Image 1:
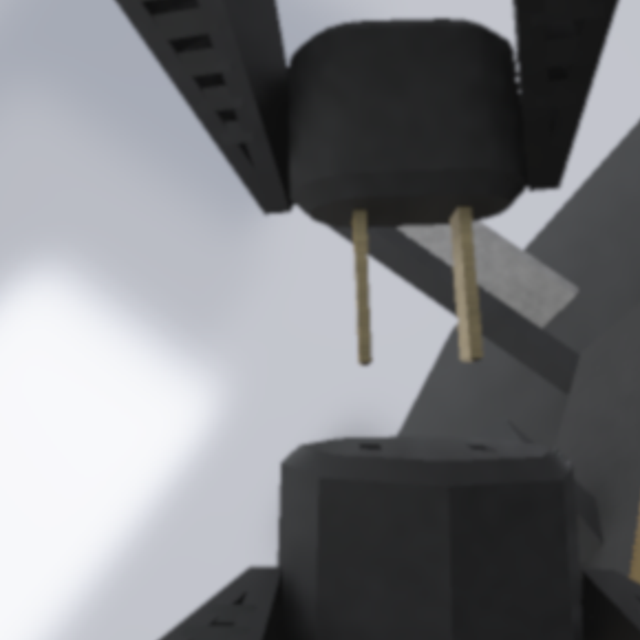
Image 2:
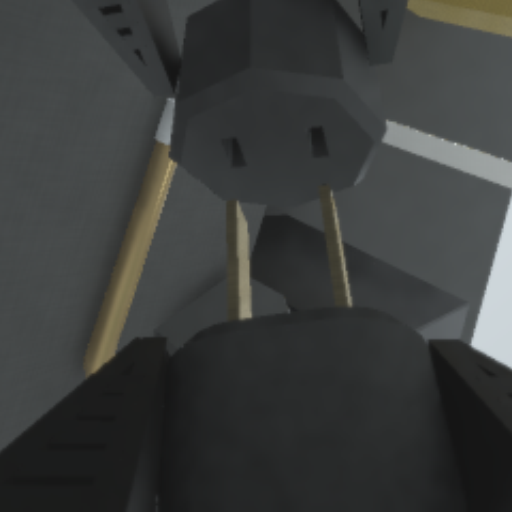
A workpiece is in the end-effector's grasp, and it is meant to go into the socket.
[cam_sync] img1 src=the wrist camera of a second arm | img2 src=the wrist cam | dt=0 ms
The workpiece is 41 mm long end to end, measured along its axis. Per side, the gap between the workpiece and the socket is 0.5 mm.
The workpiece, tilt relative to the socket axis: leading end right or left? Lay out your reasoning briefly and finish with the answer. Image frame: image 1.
Leading end at (418, 363)
30 mm back along its center line: (404, 126)
If it were straight, that would be at (415, 126)
The difference has a component of 11.1 px left
At about 7.76 px/mm, that's 11.1 / 7.76 = 1.4 mm
Its rear end leans asin(1.4 / 30) = 3° that way, so its leading end points right
Answer: right

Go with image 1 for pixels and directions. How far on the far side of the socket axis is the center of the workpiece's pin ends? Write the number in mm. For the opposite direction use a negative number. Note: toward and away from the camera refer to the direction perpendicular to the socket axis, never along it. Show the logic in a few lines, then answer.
Image 1: leading end at (418, 363), socket at (425, 447)
Image 2: leading end at (281, 203), socket at (275, 147)
Let g be the gap along the axis, d the offset away from image 1's camera, and s the offset to the right in image 1
s ≈ -0.6 mm
In image 1 it looks 9.4 mm out along the axis: 1.0 g + 0.09 d = 9.4
In image 2 it looks 7.5 mm out along the axis: 0.8 g + 0.6 d + 0.04 s = 7.5
Solving: g = 9.4 mm, d = 0.0 mm
Answer: 0.0

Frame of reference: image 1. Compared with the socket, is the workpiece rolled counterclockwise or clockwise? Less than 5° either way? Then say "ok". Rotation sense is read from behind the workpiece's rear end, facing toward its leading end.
ok

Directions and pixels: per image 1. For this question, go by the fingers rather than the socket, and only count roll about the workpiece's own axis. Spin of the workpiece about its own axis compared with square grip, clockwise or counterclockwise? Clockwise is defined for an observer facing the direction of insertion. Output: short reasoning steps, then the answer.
Across its leading end, its midline runs from (358, 366) to (478, 361)
Square in the fingers, that would run from (360, 366) to (479, 361)
So it's rolled about 16° counterclockwise
Answer: counterclockwise

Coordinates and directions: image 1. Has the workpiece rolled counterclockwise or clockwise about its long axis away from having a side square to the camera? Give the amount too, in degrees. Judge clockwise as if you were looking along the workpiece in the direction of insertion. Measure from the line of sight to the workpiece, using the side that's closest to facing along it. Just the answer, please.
7° counterclockwise

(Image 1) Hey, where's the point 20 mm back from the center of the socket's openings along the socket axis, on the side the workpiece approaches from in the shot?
(422, 274)

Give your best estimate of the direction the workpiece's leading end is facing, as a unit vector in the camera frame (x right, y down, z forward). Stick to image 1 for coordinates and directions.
[0.04, 0.97, -0.23]

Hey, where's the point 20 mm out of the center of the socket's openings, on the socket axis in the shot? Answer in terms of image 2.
(279, 278)

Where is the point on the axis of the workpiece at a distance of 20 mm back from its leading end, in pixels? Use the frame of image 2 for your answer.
(295, 358)

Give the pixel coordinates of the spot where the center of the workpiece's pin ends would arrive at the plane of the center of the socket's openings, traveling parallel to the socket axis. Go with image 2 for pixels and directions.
(279, 148)

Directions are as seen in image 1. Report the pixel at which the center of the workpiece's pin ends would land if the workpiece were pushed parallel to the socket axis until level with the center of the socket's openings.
(419, 446)
